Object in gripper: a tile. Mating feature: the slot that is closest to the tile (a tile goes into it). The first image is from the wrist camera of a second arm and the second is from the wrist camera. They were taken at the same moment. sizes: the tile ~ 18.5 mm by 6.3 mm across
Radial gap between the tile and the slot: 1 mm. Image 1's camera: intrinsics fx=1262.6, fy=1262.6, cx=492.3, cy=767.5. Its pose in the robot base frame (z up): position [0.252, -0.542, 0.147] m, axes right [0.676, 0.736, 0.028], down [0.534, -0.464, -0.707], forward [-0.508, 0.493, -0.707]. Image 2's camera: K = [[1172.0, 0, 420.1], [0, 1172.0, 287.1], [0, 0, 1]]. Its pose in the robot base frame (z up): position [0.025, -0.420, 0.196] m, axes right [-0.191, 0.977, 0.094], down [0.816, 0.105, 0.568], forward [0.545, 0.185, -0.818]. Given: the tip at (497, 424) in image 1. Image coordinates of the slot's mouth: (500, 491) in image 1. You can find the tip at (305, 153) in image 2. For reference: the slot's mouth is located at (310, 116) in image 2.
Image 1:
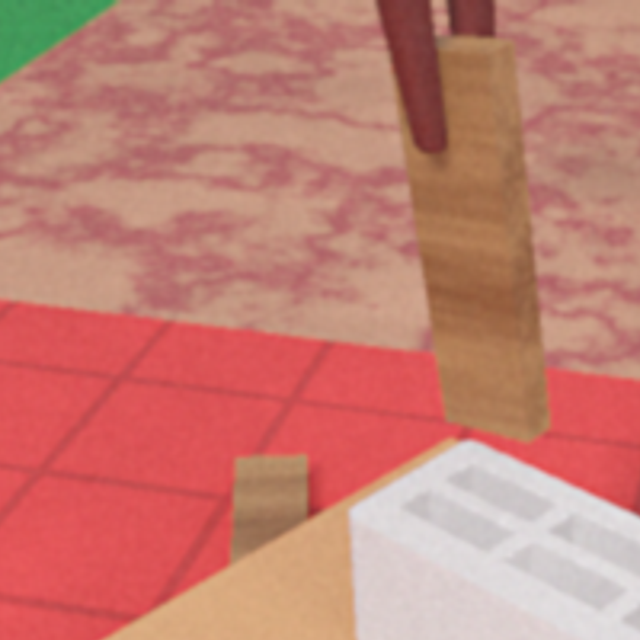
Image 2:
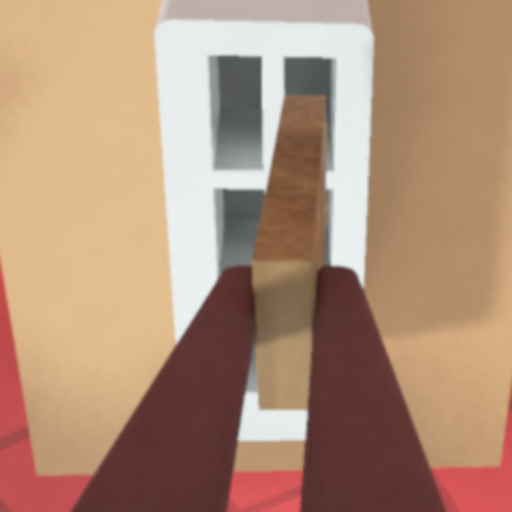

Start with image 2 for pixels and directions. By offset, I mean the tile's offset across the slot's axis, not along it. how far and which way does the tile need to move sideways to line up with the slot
0.9 mm right

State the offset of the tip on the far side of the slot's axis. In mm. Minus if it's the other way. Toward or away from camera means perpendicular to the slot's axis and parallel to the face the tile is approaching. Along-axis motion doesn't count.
-0.5

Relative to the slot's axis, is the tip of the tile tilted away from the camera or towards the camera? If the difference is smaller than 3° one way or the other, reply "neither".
Away

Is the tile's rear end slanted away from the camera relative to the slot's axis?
No

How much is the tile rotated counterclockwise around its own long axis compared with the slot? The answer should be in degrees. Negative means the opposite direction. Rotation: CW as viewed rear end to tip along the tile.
2

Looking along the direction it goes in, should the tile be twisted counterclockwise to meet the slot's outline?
No.

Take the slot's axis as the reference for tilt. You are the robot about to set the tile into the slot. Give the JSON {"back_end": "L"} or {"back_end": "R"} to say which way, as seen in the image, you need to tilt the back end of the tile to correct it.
{"back_end": "R"}

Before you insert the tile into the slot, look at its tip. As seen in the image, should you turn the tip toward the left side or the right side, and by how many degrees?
The left side, 3 degrees
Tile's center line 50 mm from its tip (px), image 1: (458, 112)
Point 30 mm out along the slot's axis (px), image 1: (506, 333)
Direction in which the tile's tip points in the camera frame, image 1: [0.12, 0.74, 0.66]
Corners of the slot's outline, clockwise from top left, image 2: (284, 56), (337, 57), (334, 171), (284, 171)
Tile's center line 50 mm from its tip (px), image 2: (288, 300)
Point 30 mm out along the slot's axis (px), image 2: (314, 210)
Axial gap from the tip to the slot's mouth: 13.6 mm
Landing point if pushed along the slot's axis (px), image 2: (304, 113)
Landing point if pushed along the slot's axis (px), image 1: (495, 492)
